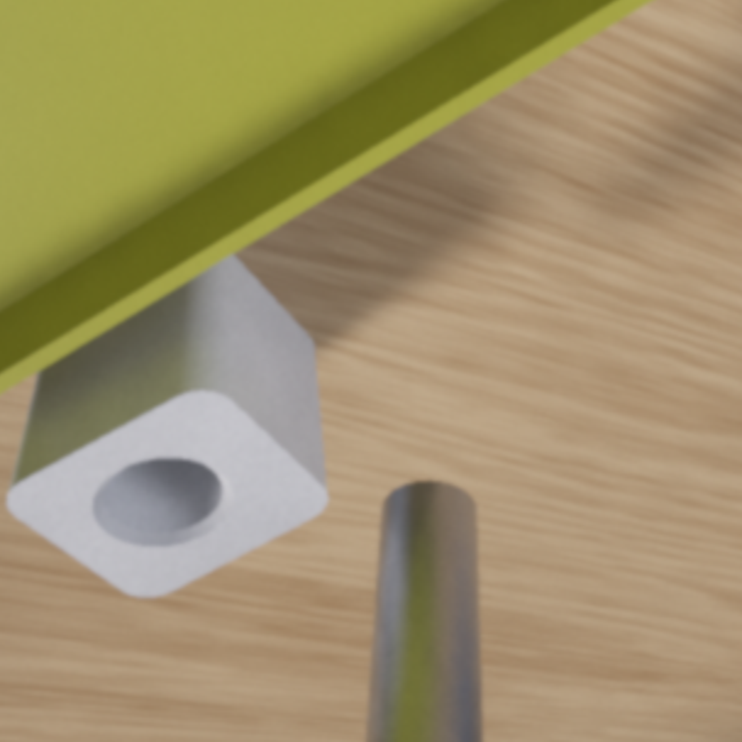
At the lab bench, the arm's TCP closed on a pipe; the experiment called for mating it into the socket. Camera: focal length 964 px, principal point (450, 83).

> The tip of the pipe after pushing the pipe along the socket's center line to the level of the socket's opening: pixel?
(426, 496)

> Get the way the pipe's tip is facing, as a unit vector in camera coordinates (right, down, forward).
[0.00, -0.51, 0.86]

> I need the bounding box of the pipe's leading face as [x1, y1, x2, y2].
[381, 480, 477, 541]

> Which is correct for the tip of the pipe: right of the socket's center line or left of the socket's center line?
Right

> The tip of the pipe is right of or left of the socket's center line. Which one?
Right

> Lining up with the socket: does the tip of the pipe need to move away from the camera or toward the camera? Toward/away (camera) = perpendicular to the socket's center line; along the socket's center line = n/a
Toward

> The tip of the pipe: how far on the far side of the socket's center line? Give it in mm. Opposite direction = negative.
+5.3

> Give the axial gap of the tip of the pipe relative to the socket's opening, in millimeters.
2.3 mm

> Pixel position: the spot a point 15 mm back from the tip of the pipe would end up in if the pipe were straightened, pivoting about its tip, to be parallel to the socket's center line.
(450, 623)

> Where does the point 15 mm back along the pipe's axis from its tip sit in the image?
(426, 626)

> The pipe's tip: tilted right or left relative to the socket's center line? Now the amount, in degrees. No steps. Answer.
Right, 11 degrees

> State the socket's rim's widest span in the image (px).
121 px

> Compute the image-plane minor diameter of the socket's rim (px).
76 px

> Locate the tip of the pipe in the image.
(429, 511)

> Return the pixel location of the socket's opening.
(163, 503)

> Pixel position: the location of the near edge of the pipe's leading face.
(430, 480)
